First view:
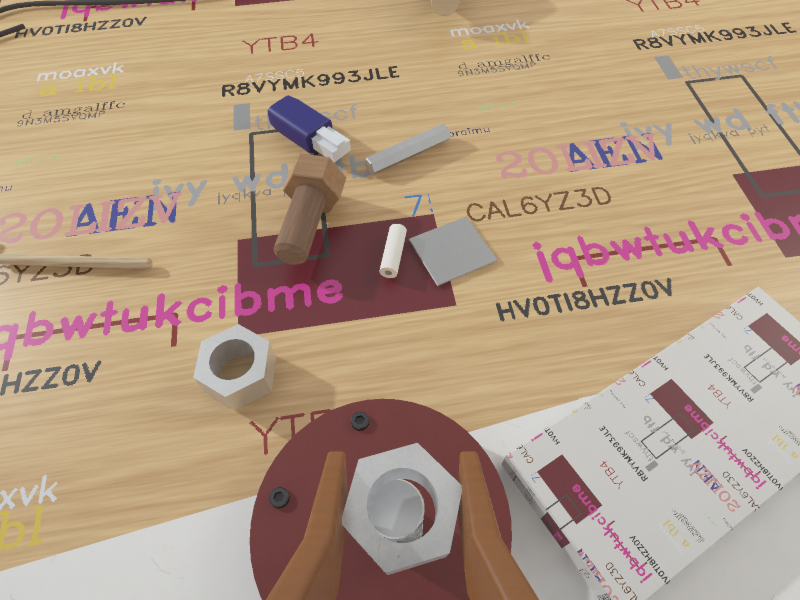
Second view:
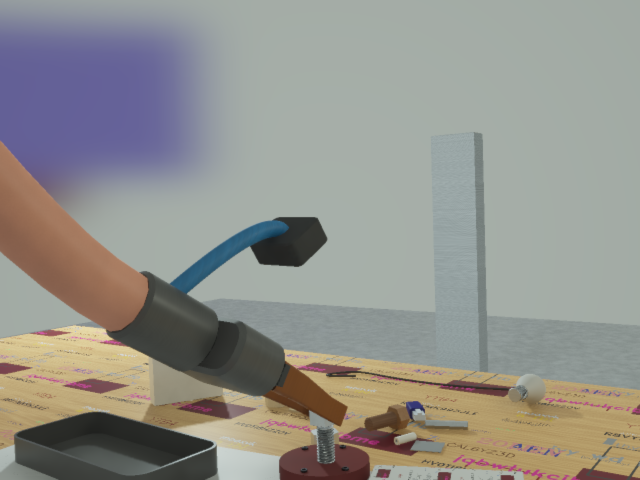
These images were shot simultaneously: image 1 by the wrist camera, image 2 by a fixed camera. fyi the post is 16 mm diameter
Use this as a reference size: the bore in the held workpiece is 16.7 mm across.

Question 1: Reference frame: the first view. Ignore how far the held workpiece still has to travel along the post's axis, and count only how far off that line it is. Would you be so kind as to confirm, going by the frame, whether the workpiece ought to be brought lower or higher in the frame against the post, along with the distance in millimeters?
Higher, 2.2 mm
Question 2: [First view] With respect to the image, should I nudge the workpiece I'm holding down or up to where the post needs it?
up
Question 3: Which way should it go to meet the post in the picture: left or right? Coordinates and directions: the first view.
Left
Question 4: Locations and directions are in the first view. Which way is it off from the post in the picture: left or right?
Right
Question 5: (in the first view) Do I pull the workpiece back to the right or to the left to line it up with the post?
left
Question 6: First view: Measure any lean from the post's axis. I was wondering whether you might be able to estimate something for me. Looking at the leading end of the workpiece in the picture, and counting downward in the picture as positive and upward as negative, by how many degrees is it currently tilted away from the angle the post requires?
-4°
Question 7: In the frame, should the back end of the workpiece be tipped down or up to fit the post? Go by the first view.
up
